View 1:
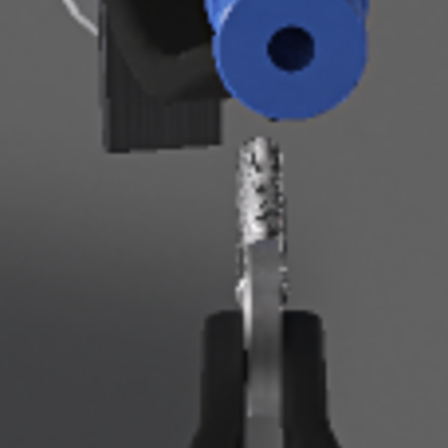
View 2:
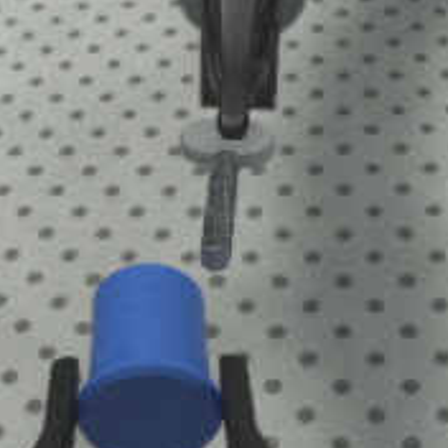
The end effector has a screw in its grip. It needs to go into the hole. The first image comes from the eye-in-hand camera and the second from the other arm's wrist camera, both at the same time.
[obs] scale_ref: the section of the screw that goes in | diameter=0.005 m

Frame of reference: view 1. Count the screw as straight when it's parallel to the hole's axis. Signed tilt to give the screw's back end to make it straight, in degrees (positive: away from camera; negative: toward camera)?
-7°

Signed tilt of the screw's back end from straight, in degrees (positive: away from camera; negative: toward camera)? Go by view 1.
+7°

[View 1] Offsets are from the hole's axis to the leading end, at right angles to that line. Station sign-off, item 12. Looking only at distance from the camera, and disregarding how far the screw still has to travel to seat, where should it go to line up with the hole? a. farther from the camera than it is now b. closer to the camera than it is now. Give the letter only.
b

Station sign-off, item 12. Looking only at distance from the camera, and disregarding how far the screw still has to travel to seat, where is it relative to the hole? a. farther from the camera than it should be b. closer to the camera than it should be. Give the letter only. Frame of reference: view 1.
a

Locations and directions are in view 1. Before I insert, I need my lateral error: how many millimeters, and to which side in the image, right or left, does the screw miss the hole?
3.9 mm, left

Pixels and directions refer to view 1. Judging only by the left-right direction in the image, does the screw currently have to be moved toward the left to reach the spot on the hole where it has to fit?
No
